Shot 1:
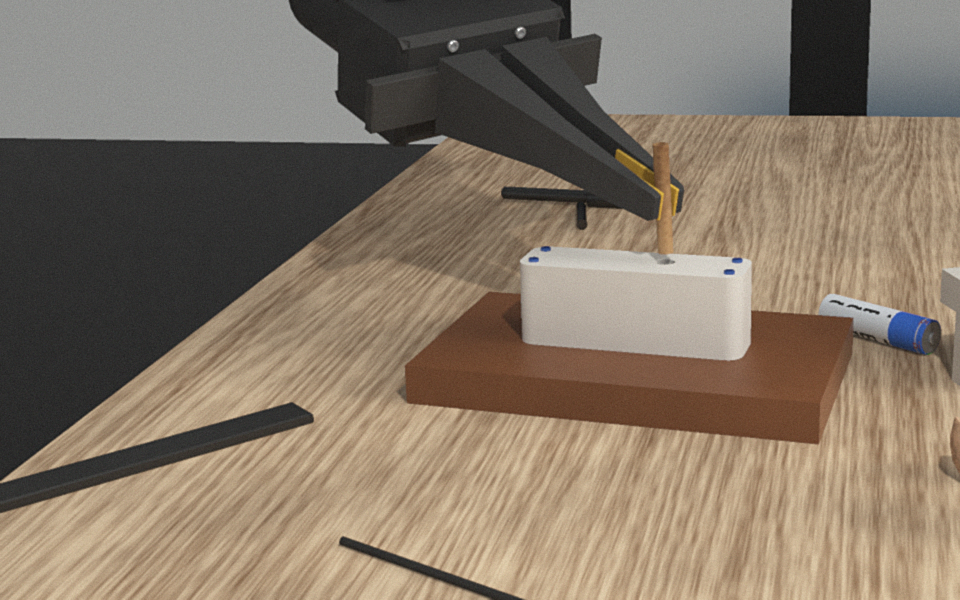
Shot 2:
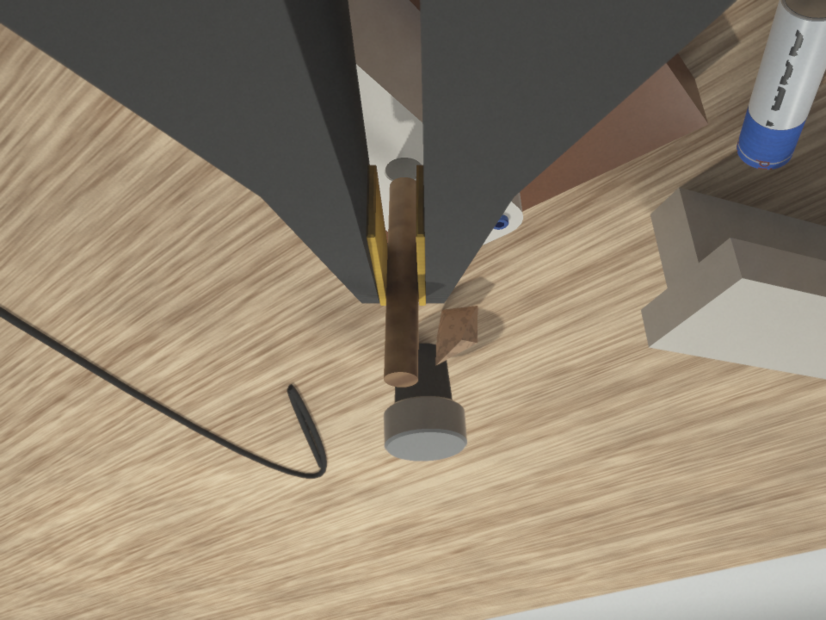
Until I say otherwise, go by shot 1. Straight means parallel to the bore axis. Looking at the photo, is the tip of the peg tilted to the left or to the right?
To the right.
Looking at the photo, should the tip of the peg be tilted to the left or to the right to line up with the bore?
To the left.
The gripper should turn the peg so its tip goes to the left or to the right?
So the tip goes to the left.
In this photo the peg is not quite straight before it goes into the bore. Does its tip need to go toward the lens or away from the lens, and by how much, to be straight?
Toward the lens, 2°
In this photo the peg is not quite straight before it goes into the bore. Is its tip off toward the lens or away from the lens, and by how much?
Away from the lens, 2°
